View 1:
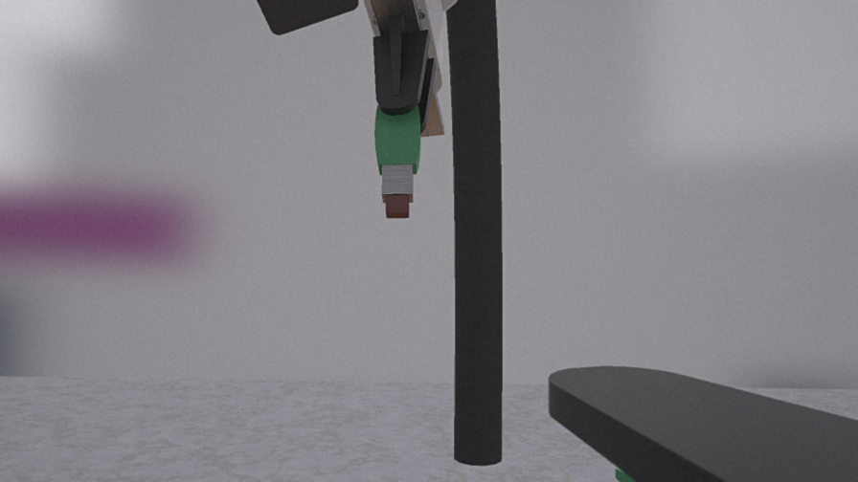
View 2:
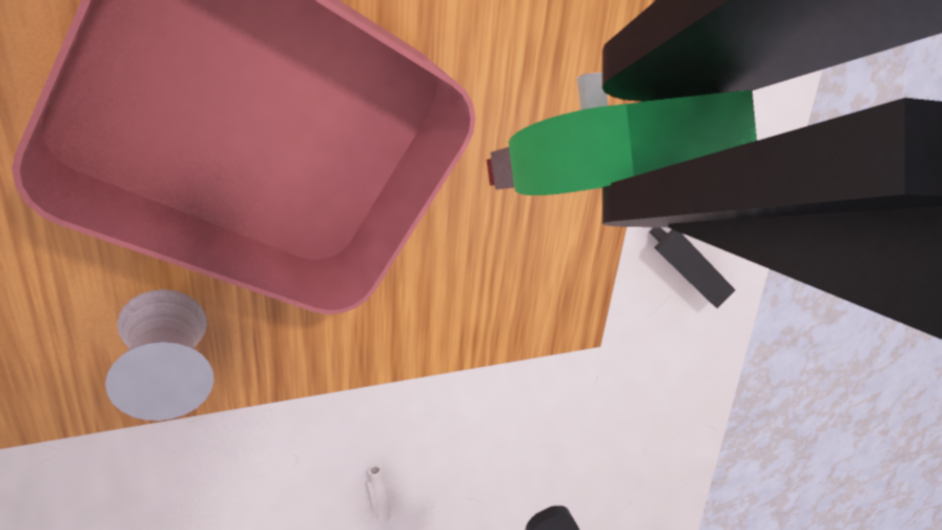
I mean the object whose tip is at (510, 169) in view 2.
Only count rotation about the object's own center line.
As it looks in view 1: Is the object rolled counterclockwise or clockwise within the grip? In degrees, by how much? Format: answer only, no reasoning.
9 degrees clockwise
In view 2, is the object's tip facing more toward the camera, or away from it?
away
